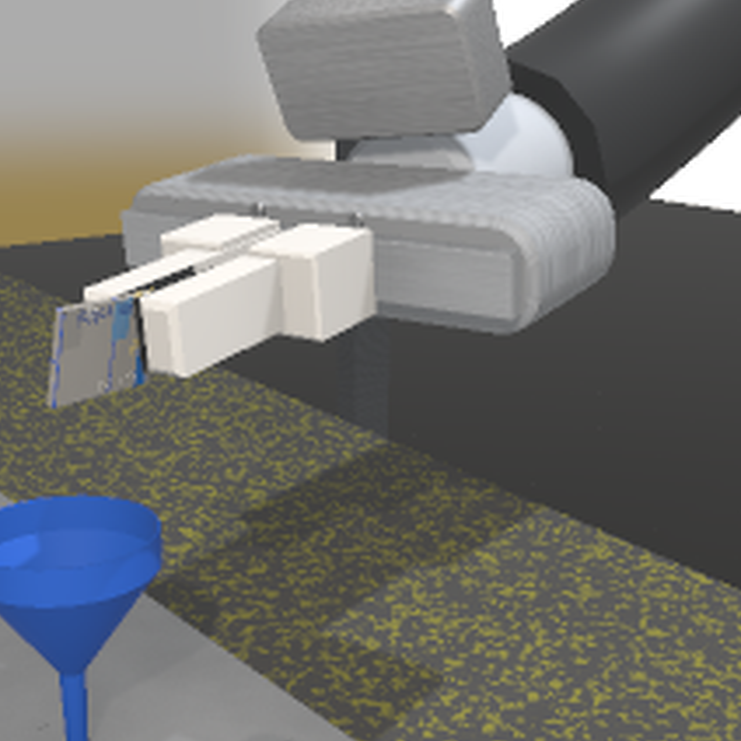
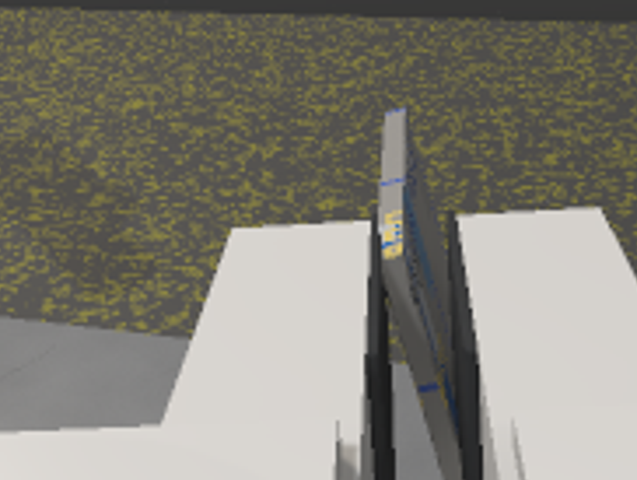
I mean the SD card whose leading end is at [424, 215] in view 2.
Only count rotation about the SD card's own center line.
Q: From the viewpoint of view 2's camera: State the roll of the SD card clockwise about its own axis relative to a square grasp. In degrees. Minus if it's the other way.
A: -12

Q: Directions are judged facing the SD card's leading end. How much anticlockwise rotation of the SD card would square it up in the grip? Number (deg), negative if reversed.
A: 12

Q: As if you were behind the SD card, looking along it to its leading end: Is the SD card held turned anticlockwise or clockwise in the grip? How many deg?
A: anticlockwise, 12°
